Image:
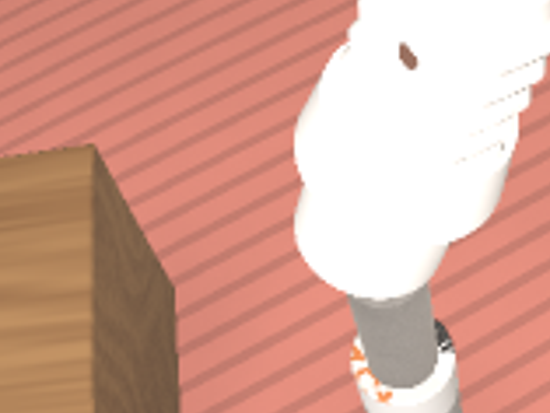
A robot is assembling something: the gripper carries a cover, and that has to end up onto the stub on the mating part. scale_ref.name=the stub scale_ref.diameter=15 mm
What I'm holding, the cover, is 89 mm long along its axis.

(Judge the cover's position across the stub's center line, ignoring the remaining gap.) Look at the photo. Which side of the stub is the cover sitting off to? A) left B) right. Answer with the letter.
A
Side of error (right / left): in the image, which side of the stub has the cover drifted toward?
Left
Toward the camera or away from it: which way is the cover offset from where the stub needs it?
Toward
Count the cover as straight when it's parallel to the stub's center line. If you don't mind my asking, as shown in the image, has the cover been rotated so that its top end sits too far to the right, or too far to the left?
Its top end sits 19° too far to the right.
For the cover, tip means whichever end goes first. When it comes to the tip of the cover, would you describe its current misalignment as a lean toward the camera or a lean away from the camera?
Toward
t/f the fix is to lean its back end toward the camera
true
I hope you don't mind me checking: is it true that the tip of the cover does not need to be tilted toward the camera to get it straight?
Yes
